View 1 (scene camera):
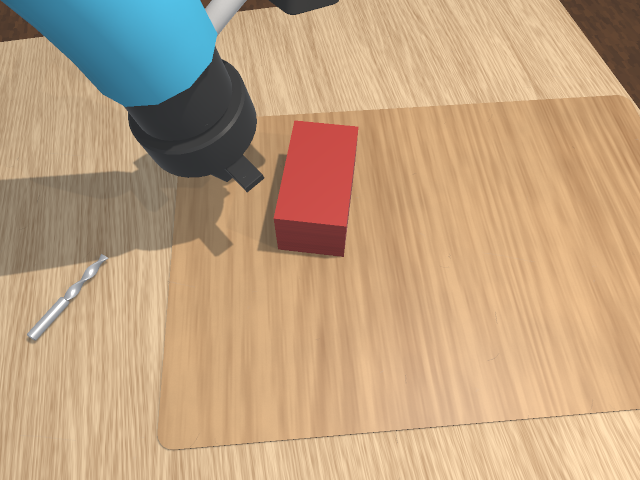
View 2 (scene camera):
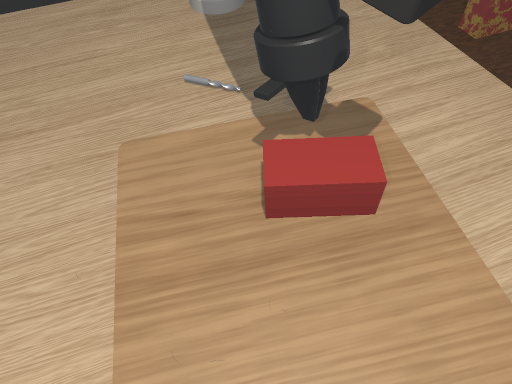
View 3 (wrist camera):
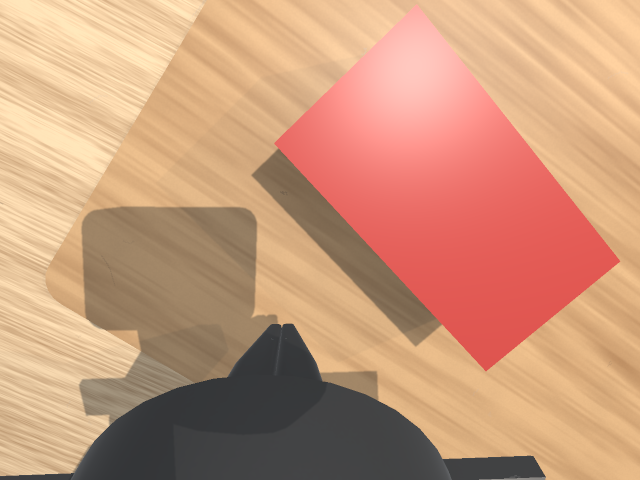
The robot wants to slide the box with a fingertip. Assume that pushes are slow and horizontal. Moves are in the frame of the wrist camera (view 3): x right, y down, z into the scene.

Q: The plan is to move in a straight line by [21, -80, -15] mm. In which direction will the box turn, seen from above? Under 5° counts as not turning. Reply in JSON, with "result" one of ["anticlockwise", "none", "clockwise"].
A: {"result": "clockwise"}

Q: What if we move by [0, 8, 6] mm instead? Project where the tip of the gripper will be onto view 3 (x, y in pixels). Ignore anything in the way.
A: [284, 357]

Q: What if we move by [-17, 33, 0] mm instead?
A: [235, 431]

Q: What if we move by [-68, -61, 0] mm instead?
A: [86, 164]
